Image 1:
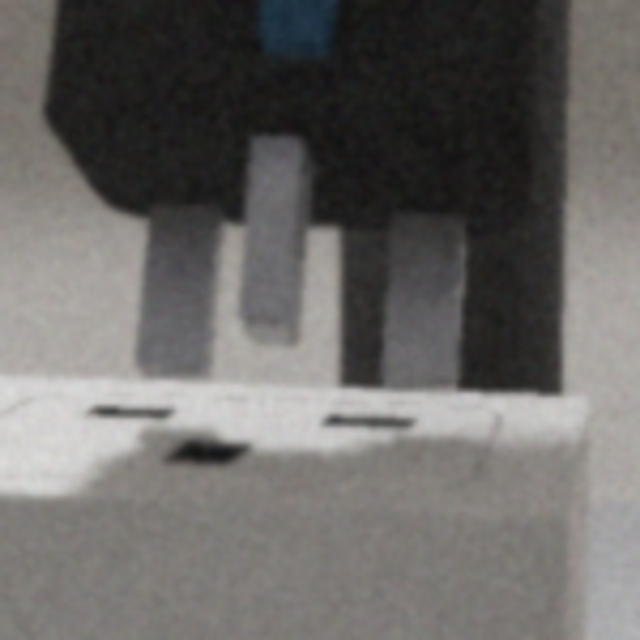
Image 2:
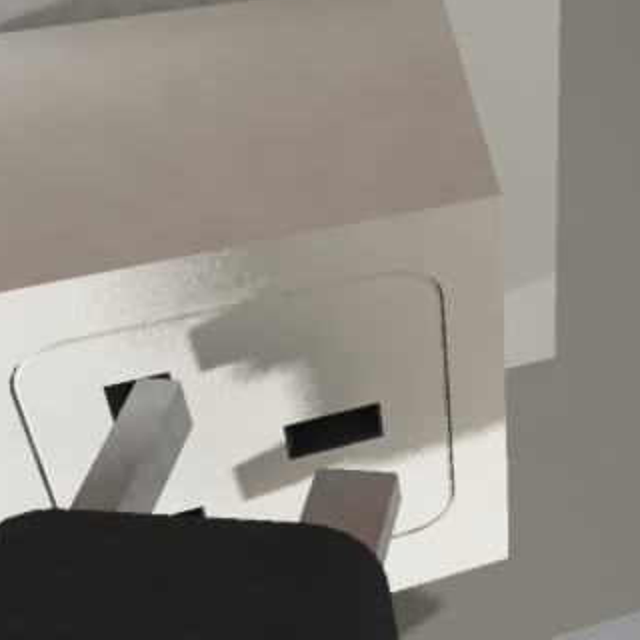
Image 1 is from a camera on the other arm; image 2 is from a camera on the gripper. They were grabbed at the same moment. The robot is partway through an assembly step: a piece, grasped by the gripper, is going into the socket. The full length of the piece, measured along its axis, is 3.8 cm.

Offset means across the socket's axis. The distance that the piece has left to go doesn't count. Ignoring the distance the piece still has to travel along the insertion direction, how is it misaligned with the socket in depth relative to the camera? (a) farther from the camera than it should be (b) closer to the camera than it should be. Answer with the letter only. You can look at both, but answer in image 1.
b
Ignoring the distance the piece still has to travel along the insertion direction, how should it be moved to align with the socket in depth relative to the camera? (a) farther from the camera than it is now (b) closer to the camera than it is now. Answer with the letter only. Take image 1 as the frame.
a
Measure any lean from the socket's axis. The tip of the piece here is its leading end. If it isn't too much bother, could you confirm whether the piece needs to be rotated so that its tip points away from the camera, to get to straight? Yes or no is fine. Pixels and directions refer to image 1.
Yes
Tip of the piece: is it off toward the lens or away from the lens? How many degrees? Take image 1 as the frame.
Toward the lens, 21°
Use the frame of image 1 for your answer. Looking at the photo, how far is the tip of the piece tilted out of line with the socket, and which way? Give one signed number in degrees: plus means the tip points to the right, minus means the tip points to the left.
-4°
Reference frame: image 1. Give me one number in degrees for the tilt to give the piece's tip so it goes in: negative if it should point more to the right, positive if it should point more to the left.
-4°
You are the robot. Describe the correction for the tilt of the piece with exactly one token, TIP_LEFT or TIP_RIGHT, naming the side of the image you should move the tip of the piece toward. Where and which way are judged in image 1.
TIP_RIGHT
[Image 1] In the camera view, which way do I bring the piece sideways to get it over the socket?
To the left
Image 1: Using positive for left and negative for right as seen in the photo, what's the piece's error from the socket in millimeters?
-4.5 mm
